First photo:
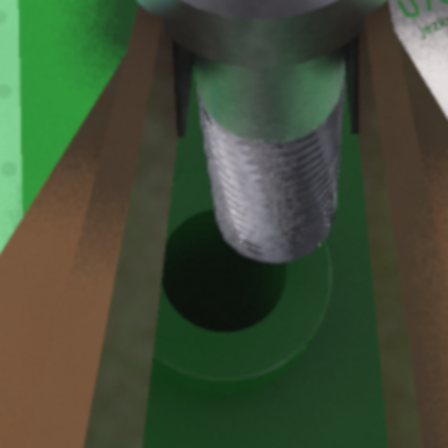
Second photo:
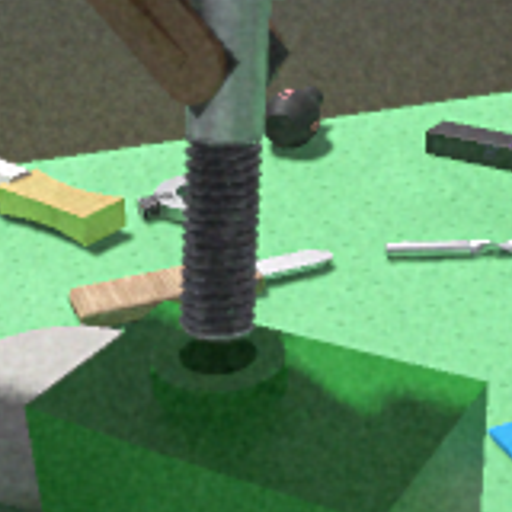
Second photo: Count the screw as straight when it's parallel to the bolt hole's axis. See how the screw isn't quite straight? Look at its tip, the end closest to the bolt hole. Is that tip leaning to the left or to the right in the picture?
Left

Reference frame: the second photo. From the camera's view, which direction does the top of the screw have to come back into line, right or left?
Left

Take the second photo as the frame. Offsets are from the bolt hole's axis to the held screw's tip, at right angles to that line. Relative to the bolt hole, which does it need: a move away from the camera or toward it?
away

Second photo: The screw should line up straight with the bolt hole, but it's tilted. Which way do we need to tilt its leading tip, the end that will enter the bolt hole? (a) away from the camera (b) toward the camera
a

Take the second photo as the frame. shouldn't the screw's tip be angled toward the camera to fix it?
no
